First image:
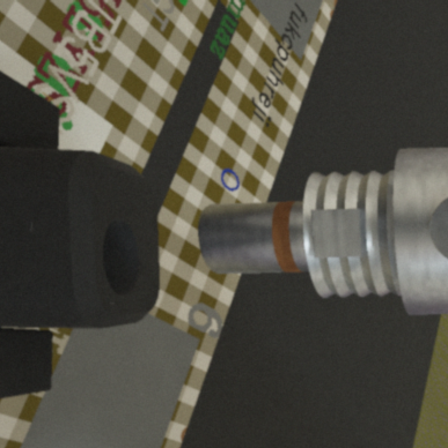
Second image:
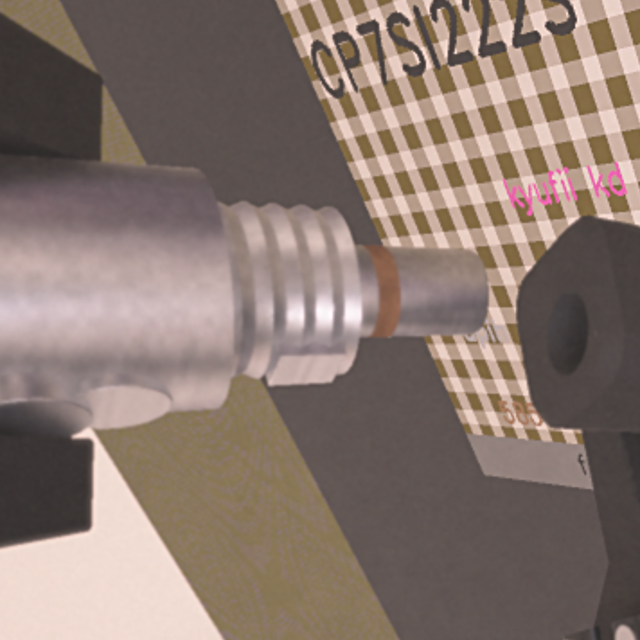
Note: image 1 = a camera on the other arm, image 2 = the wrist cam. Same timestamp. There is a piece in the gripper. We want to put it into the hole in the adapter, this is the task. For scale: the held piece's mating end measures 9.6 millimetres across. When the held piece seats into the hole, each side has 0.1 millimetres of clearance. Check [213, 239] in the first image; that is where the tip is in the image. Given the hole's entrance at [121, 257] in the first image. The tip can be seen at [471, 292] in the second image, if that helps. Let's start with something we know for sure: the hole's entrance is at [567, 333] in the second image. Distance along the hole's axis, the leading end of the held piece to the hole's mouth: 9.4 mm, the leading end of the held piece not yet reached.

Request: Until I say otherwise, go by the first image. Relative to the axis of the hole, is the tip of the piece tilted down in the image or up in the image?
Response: Down
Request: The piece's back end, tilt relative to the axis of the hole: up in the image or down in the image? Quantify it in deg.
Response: Up, 3°
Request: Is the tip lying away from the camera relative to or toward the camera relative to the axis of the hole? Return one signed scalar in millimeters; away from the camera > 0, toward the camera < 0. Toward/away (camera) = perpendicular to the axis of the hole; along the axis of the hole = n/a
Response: 5.8
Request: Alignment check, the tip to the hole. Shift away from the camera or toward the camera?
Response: Toward
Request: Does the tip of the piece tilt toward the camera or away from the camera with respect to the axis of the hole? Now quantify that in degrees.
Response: Away, 6°
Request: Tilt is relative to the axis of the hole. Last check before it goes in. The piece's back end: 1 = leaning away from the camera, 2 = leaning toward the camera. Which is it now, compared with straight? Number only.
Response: 2
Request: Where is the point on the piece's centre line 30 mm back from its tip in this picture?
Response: [430, 233]
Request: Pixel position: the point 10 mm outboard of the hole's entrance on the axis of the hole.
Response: [204, 259]
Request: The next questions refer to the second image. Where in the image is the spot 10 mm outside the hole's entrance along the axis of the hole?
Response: [484, 324]
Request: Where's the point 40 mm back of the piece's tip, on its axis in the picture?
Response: [28, 290]
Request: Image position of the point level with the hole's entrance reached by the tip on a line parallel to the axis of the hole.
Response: [547, 302]
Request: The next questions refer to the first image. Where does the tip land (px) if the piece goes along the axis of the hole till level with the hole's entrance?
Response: [140, 237]
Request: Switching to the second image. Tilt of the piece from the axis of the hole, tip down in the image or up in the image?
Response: Up
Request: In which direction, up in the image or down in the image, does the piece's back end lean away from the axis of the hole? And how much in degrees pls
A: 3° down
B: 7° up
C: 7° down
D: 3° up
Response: C
